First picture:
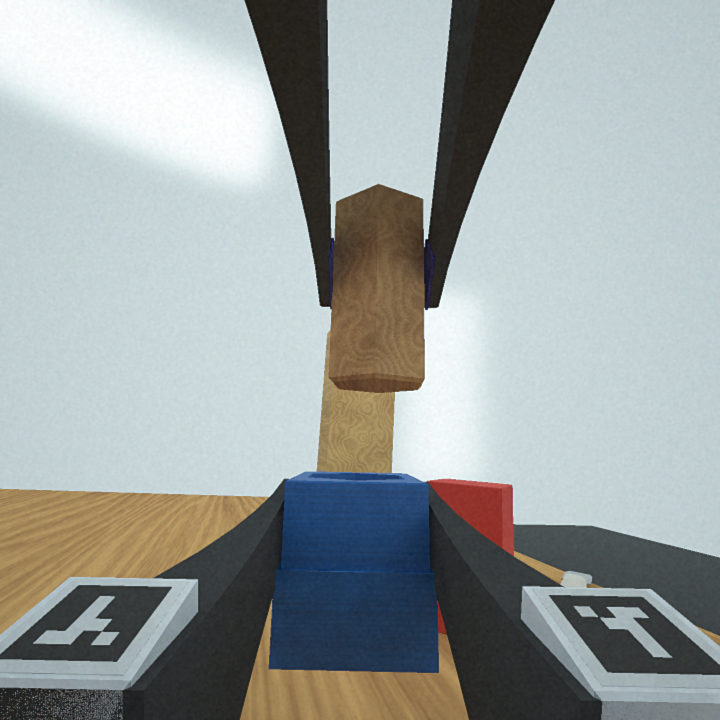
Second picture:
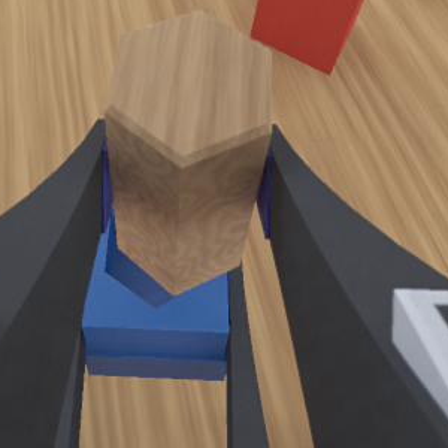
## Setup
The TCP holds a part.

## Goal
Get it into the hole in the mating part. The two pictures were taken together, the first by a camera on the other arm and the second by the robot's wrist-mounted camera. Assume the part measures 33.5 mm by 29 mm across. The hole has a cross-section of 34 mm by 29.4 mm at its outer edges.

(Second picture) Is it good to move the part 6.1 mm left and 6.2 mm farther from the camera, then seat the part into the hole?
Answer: Not yet. Twist the part 5.3° counterclockwise, as seen from its back end. Then make that move, and slide it straight in.
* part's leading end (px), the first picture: (377, 386)
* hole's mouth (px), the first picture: (356, 476)
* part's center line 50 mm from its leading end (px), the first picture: (379, 243)
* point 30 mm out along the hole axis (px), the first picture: (357, 383)
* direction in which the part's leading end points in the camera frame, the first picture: [-0.03, 0.98, -0.21]
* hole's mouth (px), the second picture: (159, 241)
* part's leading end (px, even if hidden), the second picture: (182, 222)
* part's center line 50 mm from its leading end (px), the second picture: (189, 112)
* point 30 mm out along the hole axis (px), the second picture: (158, 193)
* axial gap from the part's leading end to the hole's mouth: 28.3 mm
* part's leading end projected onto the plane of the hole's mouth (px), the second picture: (180, 265)
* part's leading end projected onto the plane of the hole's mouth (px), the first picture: (376, 478)
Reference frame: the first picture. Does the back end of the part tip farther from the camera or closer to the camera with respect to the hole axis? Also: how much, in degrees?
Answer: farther, 0.4°
